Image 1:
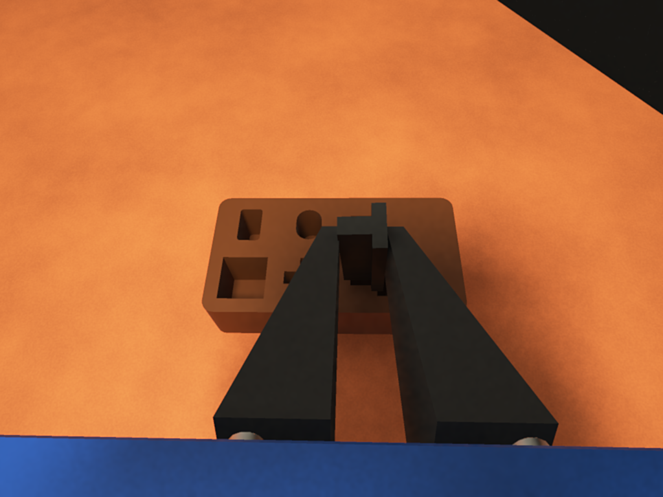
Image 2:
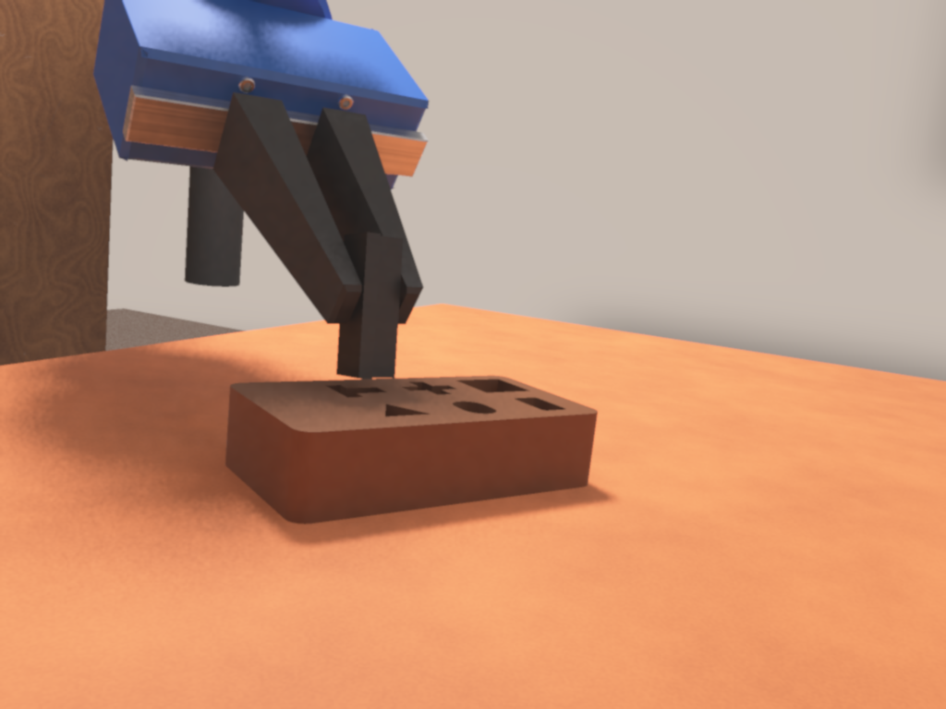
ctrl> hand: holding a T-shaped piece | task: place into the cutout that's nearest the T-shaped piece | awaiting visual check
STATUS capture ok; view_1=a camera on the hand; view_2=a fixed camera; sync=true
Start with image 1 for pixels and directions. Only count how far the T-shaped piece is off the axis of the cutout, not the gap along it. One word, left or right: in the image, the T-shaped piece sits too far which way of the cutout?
left

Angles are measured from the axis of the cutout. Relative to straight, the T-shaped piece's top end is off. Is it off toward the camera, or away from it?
toward

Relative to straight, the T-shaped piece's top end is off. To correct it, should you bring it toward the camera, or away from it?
away

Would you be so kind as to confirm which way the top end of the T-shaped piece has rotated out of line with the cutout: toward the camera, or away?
Toward

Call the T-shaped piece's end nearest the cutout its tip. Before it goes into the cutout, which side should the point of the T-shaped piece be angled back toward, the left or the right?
It should be angled back toward the left.

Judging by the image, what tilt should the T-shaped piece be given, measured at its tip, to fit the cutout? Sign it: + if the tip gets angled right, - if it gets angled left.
-2°

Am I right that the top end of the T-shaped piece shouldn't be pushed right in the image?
No
